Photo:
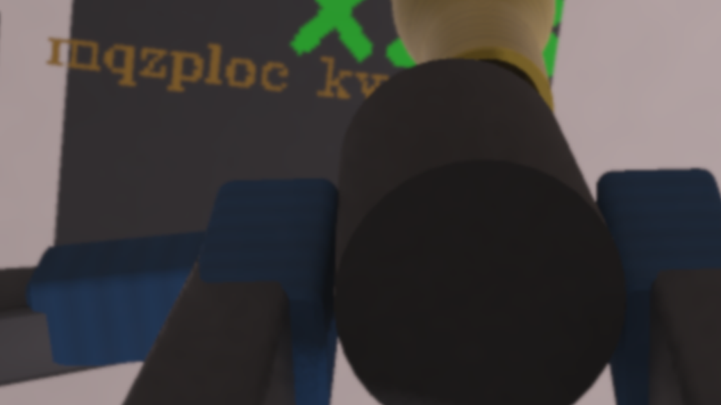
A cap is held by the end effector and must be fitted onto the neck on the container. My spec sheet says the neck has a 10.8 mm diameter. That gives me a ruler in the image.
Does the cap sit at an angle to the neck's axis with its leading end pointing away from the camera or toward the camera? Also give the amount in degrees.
away, 4.9 degrees
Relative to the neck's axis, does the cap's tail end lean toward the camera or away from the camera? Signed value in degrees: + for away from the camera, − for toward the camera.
-4.9
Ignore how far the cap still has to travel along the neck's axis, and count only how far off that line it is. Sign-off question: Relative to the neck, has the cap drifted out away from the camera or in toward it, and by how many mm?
In toward the camera, 0.8 mm
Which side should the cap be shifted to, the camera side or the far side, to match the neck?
The far side, 0.8 mm.
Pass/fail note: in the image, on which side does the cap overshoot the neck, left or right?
Left
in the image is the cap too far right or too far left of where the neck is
too far left
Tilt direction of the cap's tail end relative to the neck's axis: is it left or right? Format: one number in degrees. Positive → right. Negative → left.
2.2
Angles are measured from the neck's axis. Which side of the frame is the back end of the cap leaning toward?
Right
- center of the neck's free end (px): (488, 110)
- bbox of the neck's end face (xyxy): [422, 47, 554, 171]
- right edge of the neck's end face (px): (553, 103)
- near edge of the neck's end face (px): (482, 47)
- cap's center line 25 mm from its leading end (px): (476, 279)
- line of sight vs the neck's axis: 18.5 degrees
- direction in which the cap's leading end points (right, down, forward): [-0.08, -0.18, 0.98]
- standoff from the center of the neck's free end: 15.2 mm
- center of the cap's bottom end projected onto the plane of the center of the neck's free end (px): (449, 104)
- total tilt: 5.4 degrees
